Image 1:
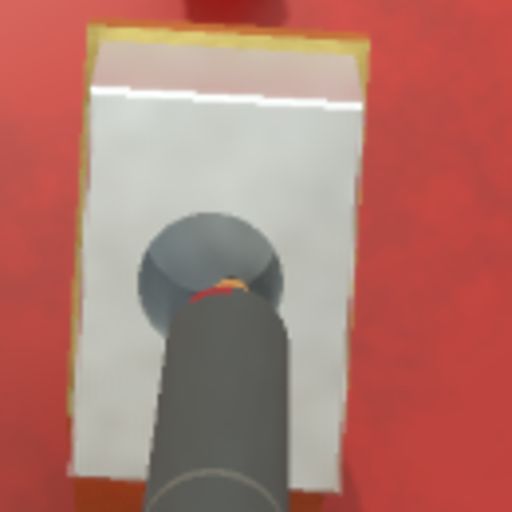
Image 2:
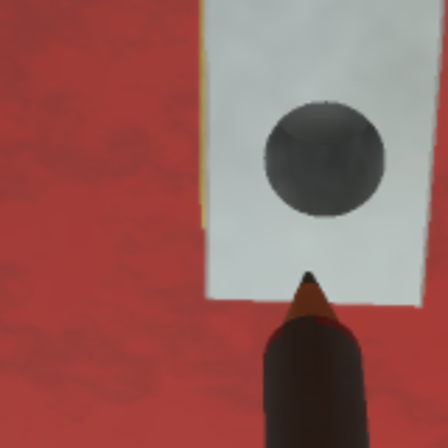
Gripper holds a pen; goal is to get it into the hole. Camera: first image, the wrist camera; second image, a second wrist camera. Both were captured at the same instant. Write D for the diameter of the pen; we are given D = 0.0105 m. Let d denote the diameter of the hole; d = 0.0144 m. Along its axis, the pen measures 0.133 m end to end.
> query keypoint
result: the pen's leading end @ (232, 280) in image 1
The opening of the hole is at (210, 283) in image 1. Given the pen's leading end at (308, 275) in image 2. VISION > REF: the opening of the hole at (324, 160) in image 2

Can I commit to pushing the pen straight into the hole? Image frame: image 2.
Not yet. Move the pen 2.1 mm to the right and 5.7 mm nearer to the camera. Then guide it straight in.
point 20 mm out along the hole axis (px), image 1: (208, 348)
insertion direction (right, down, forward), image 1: [0.02, -0.09, 1.00]
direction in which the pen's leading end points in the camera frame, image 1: [0.04, -0.09, 0.99]
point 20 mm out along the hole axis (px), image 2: (326, 239)
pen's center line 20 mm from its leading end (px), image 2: (313, 365)
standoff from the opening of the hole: 17.5 mm
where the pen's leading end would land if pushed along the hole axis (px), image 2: (308, 205)
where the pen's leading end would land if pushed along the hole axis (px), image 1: (232, 227)

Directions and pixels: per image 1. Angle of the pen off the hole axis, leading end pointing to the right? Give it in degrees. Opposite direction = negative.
+1

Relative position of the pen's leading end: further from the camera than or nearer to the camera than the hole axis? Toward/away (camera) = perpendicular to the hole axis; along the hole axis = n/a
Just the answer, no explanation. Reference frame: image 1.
nearer

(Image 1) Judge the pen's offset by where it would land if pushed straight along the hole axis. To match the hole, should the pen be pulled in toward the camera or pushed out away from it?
Pushed out
